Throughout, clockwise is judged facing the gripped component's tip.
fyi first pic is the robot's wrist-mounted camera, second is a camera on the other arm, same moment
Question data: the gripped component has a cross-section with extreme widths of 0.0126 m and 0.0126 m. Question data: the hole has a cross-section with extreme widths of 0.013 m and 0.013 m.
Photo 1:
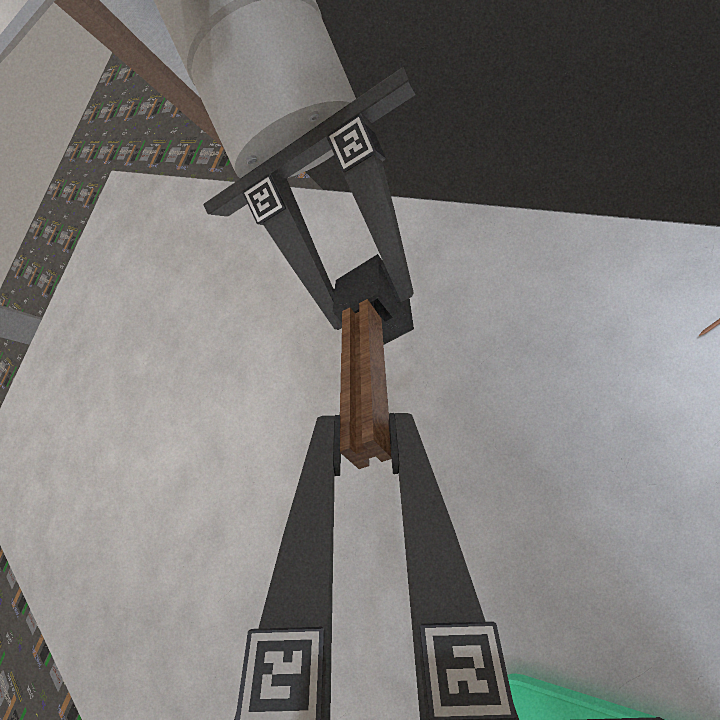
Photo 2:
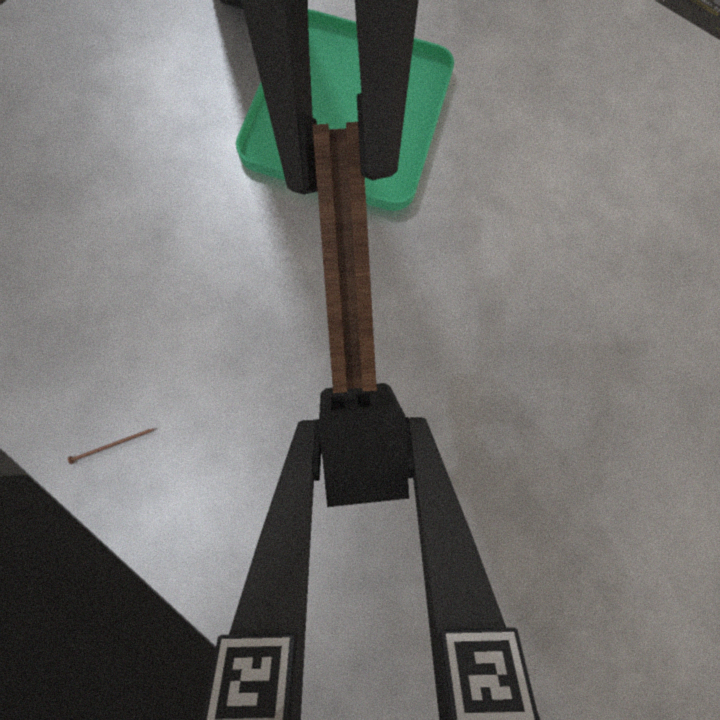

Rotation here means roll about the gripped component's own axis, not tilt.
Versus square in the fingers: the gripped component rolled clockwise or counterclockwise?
Clockwise
